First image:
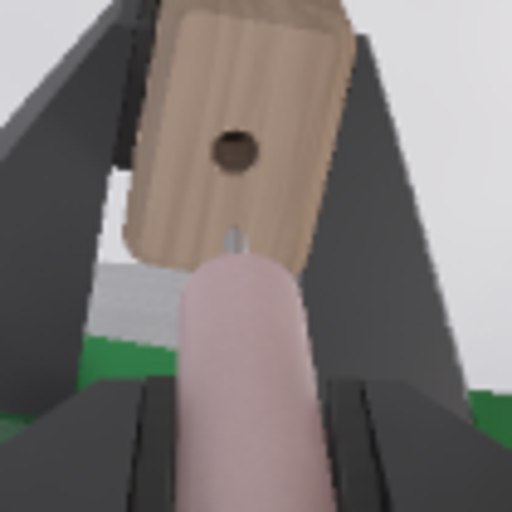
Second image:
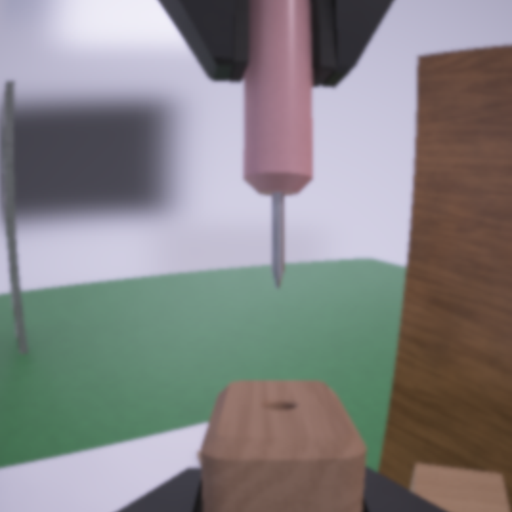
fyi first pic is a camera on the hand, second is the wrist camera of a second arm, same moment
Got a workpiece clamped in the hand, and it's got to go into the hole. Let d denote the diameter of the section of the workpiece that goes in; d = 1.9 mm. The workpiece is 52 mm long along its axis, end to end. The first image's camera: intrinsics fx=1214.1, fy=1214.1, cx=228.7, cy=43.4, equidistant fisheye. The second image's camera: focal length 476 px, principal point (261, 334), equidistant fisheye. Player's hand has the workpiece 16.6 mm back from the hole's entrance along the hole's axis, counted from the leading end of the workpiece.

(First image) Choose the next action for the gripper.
It's lined up and straight, so guide it straight in.
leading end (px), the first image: (234, 225)
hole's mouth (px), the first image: (235, 153)
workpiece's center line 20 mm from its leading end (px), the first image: (242, 337)
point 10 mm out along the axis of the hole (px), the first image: (237, 192)
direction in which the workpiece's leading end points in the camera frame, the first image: [-0.03, -0.29, 0.96]
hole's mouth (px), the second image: (279, 404)
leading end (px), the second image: (277, 289)
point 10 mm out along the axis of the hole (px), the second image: (280, 336)
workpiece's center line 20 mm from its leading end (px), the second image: (278, 147)
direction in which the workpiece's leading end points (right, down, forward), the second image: [0.00, 0.99, 0.14]
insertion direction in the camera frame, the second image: [0.00, 0.99, 0.14]
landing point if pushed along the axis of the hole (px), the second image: (277, 405)
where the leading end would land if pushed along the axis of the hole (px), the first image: (230, 156)
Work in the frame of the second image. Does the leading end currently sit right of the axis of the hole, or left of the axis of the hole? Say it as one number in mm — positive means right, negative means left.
-0.4
